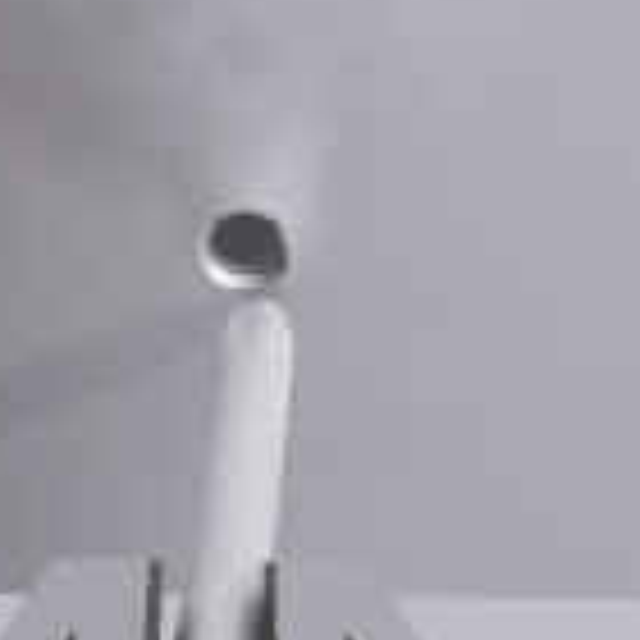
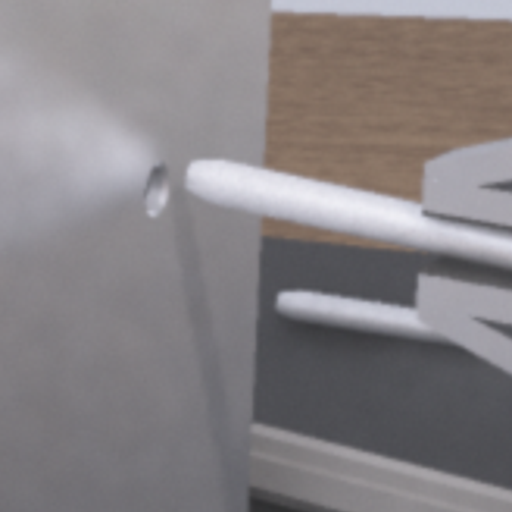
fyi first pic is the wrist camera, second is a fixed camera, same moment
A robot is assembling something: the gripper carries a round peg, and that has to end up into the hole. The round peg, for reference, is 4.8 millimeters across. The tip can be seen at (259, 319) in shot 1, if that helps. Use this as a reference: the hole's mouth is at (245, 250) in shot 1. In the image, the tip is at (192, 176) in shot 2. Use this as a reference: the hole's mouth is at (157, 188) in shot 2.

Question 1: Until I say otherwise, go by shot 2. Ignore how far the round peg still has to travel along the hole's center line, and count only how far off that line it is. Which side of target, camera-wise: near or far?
Far.
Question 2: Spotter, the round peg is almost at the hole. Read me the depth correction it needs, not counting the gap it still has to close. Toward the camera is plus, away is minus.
+3.5 mm
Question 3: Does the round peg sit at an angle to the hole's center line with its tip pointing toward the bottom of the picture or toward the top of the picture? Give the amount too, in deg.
4 degrees up
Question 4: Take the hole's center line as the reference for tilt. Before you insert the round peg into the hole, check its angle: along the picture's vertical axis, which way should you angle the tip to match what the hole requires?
Down
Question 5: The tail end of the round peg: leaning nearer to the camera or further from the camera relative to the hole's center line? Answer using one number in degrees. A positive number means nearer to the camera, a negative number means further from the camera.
-1
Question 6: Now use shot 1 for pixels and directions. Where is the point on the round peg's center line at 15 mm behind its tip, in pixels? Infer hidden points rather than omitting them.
(241, 462)
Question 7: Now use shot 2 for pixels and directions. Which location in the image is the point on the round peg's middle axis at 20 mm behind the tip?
(363, 214)
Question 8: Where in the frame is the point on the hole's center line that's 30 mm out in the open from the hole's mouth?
(417, 227)
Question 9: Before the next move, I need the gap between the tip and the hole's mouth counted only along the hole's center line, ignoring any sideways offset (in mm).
2.4
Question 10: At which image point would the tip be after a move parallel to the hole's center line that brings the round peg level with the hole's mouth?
(172, 173)
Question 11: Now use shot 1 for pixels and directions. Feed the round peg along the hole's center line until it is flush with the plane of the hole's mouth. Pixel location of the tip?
(259, 298)
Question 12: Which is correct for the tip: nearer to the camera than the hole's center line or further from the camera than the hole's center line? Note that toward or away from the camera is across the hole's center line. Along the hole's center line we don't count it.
Further
